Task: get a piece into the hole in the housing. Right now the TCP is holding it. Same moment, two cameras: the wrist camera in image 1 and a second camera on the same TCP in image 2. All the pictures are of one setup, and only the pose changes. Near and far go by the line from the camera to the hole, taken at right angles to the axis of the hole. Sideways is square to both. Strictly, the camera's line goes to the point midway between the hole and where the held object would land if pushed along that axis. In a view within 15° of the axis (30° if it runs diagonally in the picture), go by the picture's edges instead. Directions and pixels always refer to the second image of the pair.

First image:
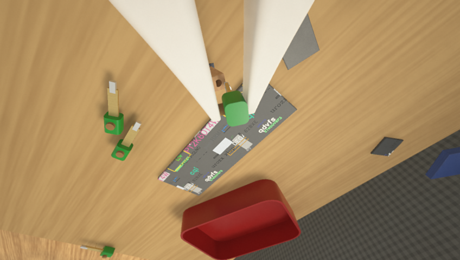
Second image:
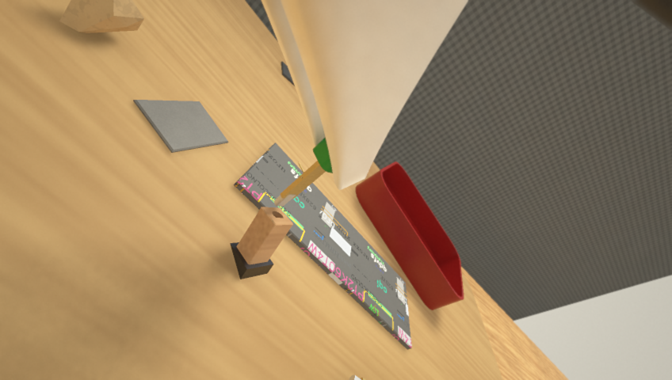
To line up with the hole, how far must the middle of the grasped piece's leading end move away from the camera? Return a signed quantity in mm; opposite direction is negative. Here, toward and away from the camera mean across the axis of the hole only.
-4
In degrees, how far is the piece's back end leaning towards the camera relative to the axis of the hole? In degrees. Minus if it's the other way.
14
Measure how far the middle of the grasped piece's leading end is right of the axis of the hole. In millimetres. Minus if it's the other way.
-2
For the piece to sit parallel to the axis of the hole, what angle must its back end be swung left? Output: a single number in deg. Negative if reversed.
13
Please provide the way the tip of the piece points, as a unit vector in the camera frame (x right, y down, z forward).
[-0.70, 0.55, 0.46]

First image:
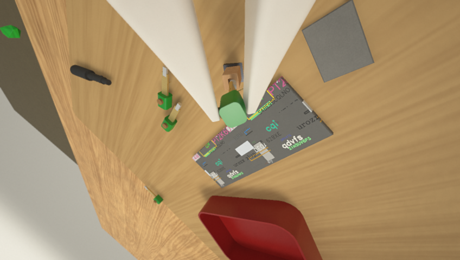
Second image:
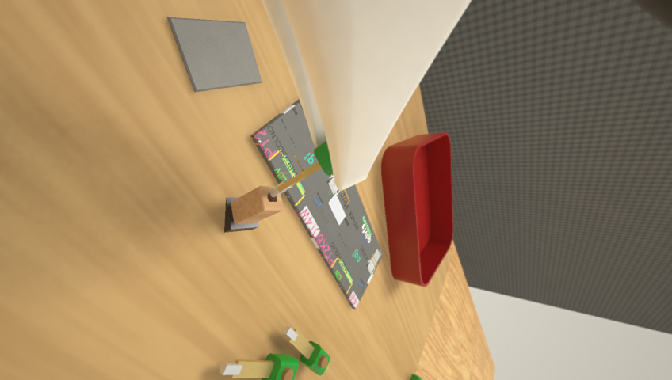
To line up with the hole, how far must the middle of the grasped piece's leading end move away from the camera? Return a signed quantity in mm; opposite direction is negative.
-1
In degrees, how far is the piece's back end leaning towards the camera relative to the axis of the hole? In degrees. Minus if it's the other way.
-6
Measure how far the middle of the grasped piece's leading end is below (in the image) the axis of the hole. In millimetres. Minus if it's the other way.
-1
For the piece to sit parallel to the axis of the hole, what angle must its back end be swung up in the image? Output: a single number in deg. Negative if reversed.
-4
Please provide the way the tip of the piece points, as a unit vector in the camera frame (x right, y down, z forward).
[-0.77, 0.41, 0.49]

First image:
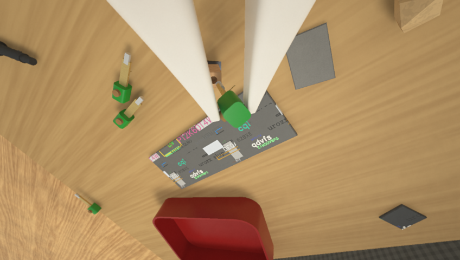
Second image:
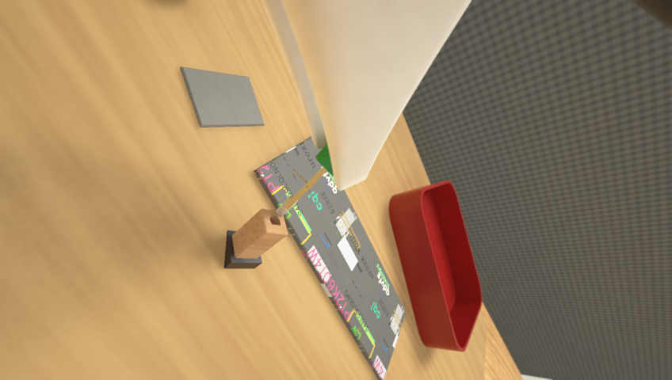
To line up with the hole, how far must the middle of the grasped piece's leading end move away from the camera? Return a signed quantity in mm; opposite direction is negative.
-4
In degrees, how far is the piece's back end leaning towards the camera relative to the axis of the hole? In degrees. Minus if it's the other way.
-5
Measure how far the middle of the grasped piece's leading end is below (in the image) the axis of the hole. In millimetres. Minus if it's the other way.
-1
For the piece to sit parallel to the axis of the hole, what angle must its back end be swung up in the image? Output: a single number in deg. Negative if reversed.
-5
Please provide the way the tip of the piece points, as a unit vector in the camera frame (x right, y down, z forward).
[-0.67, 0.64, 0.38]

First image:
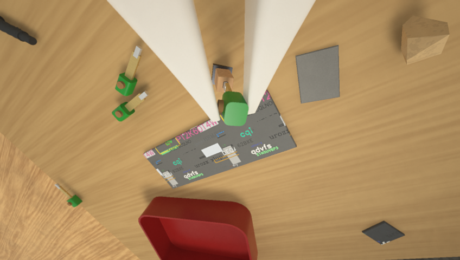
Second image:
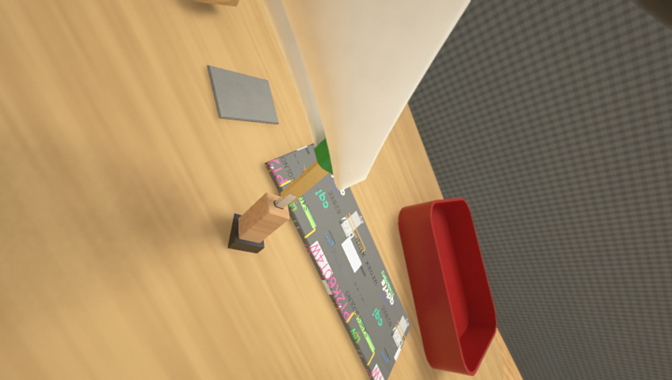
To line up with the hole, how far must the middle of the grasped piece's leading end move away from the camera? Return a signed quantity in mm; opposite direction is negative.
0
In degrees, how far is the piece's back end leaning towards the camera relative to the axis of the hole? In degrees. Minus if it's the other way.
0
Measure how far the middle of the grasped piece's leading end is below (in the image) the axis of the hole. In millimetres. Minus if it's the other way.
0
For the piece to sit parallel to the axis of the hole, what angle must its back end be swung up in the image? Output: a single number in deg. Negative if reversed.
0
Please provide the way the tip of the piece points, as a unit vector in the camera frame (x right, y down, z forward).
[-0.70, 0.55, 0.46]

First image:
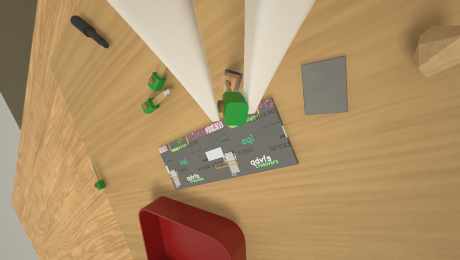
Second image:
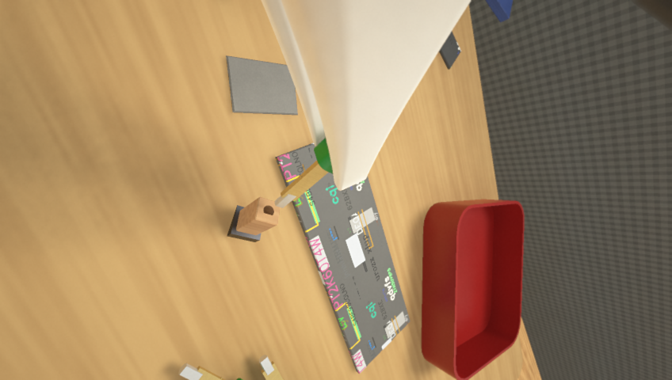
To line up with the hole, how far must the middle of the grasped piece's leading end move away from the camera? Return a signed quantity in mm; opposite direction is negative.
0
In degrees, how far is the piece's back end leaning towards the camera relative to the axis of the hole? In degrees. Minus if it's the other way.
-18
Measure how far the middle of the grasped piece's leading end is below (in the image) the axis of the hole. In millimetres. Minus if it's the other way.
0
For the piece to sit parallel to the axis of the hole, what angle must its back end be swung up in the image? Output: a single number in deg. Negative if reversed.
-8
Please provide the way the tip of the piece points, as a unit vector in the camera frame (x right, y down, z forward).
[-0.70, 0.55, 0.46]

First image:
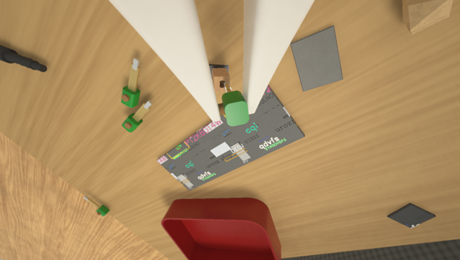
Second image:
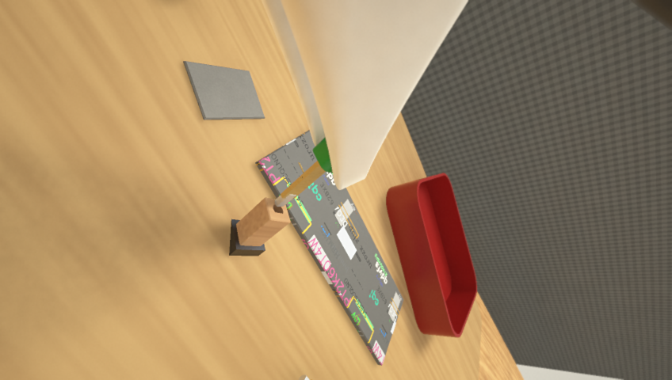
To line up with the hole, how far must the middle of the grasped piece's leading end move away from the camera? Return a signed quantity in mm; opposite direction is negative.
-2
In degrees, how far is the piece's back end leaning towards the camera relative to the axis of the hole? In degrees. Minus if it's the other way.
0
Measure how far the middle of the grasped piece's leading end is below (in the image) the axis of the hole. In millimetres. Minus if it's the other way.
-2
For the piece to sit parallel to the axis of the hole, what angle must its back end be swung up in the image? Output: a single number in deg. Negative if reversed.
0
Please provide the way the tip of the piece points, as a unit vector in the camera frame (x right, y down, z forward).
[-0.70, 0.55, 0.46]
